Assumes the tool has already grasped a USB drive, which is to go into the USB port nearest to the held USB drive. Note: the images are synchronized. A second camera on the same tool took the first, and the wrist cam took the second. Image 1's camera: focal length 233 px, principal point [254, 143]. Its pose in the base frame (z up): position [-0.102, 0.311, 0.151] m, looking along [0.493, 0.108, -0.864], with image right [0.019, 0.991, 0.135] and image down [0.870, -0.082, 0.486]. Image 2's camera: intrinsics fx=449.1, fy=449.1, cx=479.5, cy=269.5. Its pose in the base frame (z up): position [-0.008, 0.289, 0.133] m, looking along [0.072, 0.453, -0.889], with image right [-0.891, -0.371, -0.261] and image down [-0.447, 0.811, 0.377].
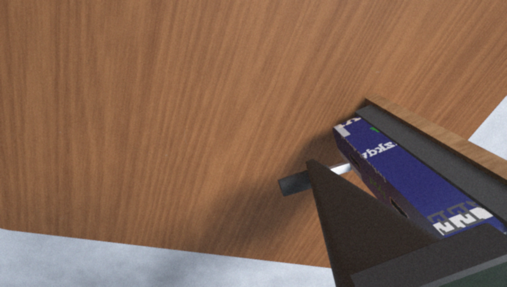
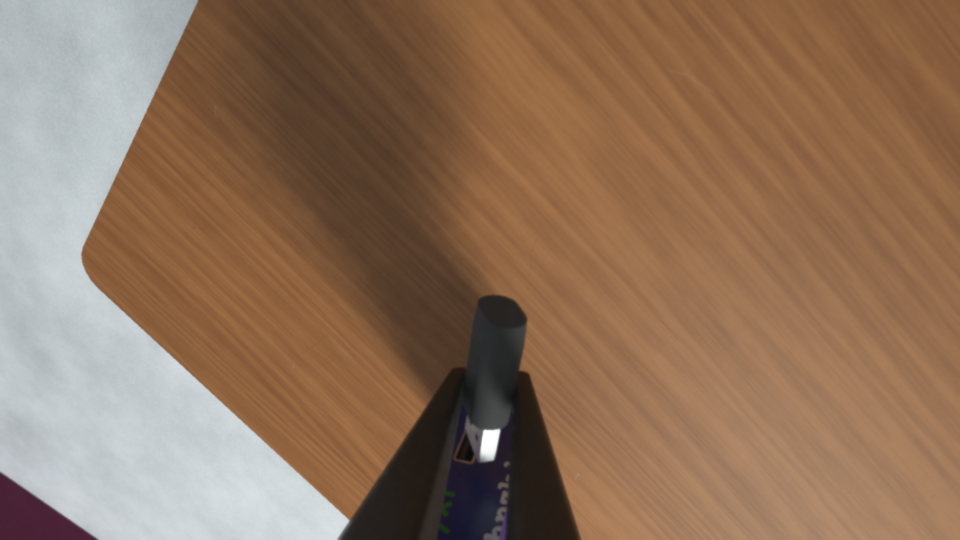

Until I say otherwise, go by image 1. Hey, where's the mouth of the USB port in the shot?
[354, 161]

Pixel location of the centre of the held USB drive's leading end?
[346, 166]

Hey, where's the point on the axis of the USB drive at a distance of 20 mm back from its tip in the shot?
[315, 176]

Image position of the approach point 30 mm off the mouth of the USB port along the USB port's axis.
[310, 180]

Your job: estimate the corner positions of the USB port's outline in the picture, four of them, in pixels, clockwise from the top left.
[349, 153], [359, 163], [360, 169], [350, 158]

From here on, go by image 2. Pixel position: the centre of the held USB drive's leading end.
[479, 443]

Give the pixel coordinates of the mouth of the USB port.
[469, 444]

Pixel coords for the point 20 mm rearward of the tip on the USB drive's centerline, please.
[489, 385]

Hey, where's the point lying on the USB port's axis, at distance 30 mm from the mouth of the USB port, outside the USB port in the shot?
[467, 356]

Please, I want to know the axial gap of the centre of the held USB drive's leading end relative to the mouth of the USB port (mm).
7.4

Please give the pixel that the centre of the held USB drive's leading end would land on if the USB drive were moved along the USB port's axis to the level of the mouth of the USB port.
[479, 464]

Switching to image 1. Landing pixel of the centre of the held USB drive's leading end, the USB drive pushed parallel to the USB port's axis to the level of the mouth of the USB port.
[358, 161]

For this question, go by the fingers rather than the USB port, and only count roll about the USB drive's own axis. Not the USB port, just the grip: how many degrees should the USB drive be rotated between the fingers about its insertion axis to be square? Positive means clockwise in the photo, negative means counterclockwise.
24.3°

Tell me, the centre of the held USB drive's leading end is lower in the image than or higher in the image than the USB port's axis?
Lower

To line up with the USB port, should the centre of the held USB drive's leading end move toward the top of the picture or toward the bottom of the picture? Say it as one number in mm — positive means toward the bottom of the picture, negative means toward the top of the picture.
-1.0

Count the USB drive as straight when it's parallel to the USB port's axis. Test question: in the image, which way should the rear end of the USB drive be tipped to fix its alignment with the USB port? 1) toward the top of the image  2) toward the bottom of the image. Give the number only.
2

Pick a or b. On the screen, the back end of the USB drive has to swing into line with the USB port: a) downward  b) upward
a

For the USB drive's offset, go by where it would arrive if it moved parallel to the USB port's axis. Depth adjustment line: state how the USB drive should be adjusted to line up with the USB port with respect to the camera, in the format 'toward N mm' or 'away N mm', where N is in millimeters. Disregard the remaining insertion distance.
away 7.8 mm

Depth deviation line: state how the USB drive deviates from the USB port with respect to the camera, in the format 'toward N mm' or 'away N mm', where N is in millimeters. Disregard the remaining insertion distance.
toward 7.8 mm

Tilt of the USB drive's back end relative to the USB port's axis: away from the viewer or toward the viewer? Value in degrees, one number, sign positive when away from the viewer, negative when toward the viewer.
-6.7

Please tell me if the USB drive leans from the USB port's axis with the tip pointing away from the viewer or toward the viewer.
Away

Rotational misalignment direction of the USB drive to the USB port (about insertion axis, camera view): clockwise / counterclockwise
counterclockwise
